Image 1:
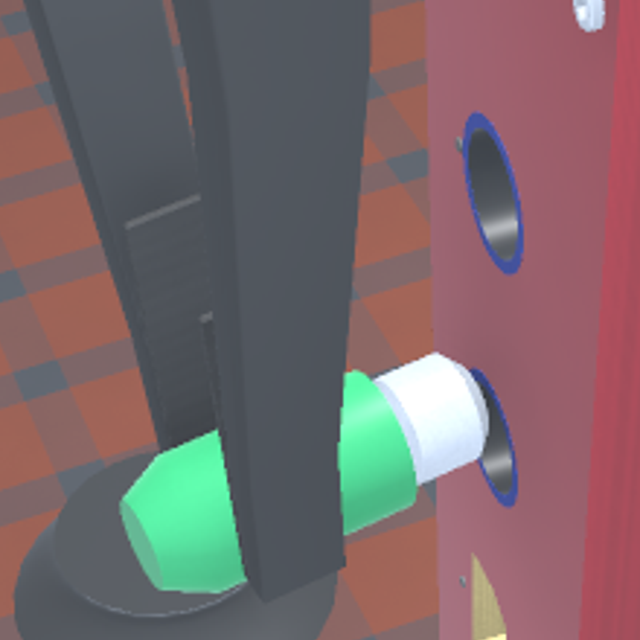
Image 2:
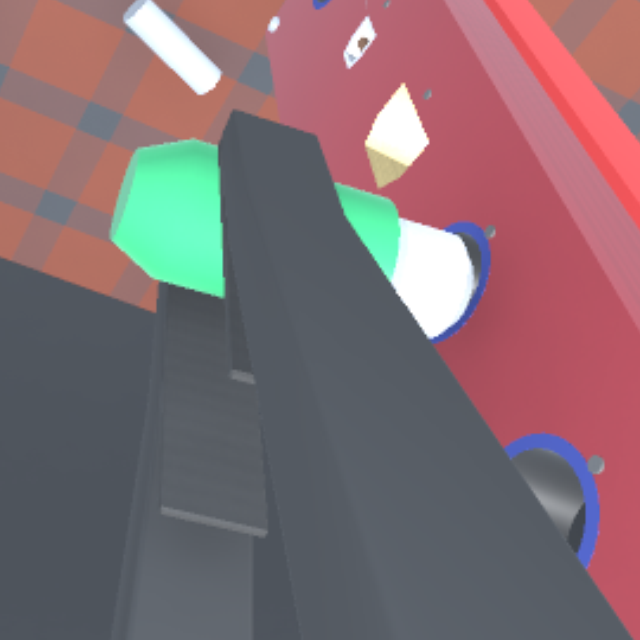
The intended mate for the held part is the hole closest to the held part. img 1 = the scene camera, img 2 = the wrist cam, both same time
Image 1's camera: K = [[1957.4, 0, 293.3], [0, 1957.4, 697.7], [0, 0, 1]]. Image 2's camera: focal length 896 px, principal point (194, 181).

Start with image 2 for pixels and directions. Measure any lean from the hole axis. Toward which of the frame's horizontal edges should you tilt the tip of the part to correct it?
Toward the bottom edge

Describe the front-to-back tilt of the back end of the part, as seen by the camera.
Leaning away from the camera

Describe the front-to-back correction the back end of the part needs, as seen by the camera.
Leaning toward the camera

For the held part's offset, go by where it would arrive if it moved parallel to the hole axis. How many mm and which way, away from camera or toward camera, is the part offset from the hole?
6 mm toward the camera.

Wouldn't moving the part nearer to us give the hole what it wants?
No

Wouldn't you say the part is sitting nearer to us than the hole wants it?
Yes
